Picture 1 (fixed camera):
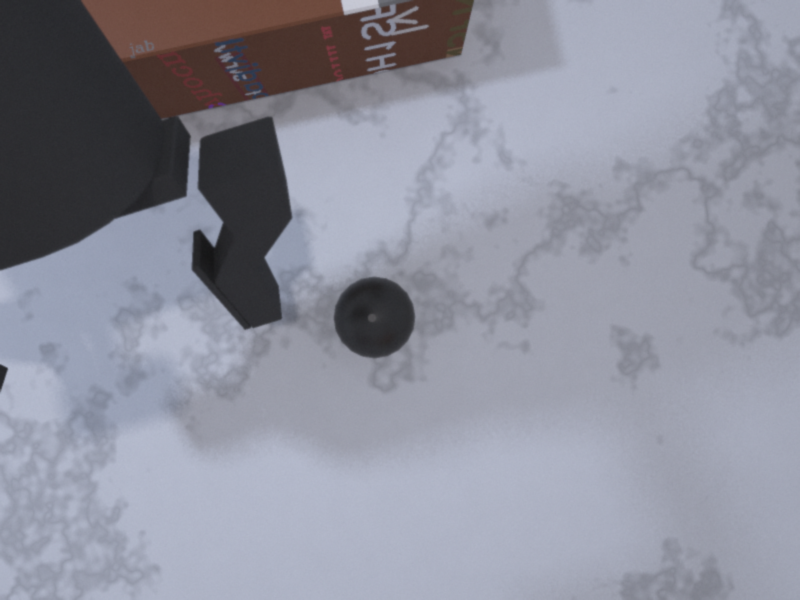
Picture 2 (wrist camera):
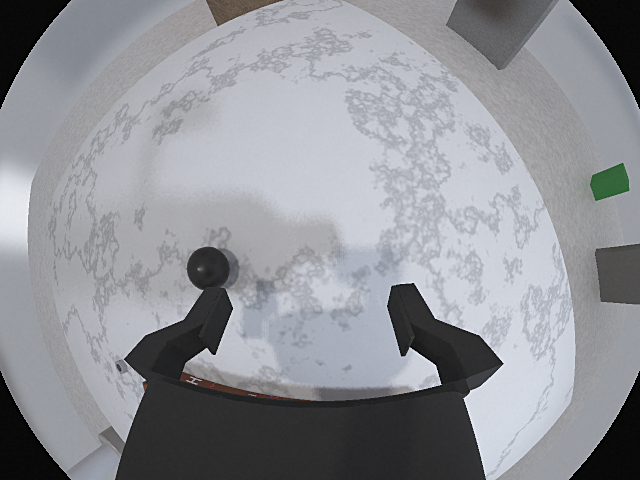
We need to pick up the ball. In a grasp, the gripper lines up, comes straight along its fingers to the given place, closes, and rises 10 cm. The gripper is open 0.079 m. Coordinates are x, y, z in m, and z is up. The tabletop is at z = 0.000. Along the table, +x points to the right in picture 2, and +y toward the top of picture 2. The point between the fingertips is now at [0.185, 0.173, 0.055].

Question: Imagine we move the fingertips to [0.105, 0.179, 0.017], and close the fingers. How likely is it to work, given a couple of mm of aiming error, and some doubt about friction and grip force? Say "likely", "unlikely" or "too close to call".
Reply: likely

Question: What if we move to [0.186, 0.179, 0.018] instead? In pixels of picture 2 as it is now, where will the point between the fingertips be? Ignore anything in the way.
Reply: [313, 280]

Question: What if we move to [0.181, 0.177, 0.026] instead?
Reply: [305, 284]

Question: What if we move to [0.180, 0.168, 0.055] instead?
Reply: [296, 309]
